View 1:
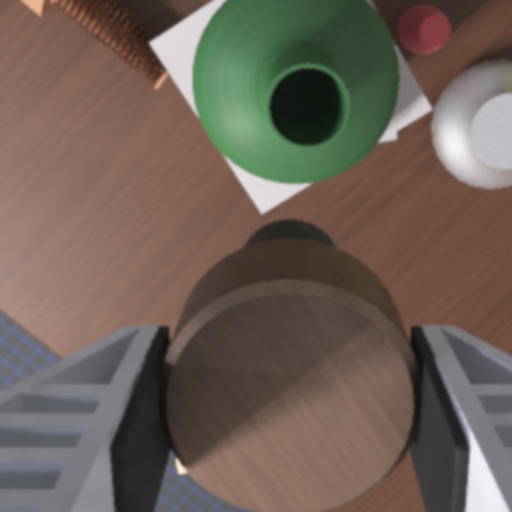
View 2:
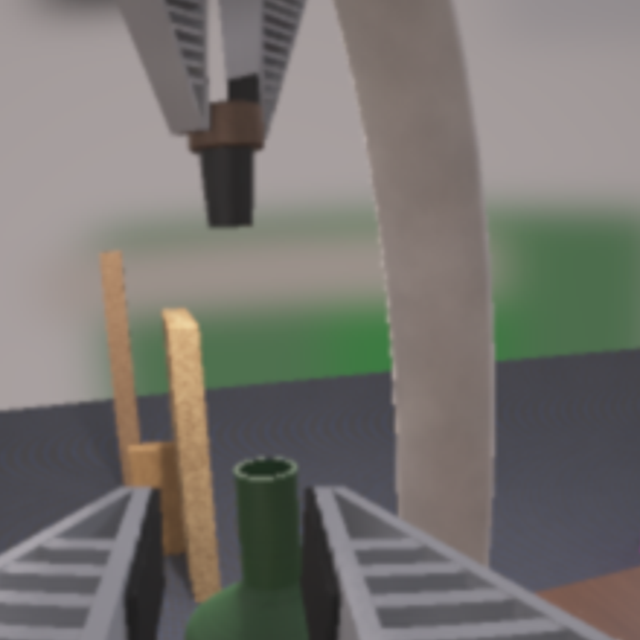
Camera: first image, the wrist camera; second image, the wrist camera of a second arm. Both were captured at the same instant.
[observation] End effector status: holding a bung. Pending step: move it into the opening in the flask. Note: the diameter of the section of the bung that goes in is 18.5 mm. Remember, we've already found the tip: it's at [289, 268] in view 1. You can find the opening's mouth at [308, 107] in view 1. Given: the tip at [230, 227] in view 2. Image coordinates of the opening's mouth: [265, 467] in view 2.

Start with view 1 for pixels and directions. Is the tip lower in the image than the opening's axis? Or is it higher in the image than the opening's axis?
lower
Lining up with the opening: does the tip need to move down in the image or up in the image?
up
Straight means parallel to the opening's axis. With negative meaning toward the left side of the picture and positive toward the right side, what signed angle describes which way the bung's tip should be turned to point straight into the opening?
-2.1°
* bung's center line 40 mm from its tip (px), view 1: [289, 402]
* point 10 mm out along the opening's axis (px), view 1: [310, 112]
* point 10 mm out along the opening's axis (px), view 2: [263, 439]
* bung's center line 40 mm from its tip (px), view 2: [224, 111]
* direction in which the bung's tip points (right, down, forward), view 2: [0.05, 0.97, 0.22]
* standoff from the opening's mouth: 80.6 mm
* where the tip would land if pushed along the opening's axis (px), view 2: [246, 455]
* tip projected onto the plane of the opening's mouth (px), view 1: [277, 162]
